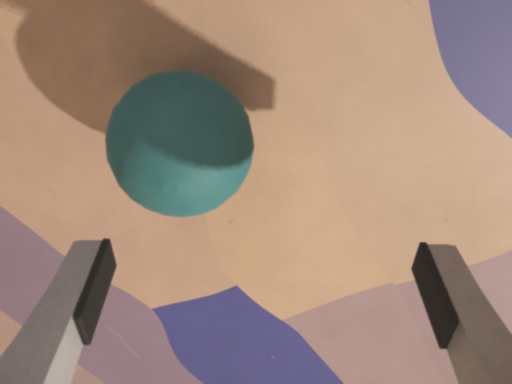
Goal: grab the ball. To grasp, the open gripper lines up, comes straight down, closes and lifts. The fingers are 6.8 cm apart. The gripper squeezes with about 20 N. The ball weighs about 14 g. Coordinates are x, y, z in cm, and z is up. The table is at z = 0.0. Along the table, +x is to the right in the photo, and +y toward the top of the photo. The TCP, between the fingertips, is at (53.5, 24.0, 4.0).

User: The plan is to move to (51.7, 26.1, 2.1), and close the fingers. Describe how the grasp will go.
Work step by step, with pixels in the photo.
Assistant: Open fingertips: (39, 131) and (333, 135)
Their height above the table: 2.1 cm
Way in: clear.
The fingers overlap it by 1.4 cm from their tips.
Width at the pads: 3.3 cm
Once gripped, the pads press on it about 15° from head-on.
Weight: about 14 g
Center of mass: (181, 144), 0.5 cm horizontally from the middle of where it's gripped
The pads can hold that.
Answer: It's held firmly, and lifts cleanly.

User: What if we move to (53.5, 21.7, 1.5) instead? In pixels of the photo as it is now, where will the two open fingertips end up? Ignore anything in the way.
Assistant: (149, 249) and (375, 252)

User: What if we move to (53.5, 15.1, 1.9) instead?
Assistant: (172, 378) and (349, 380)
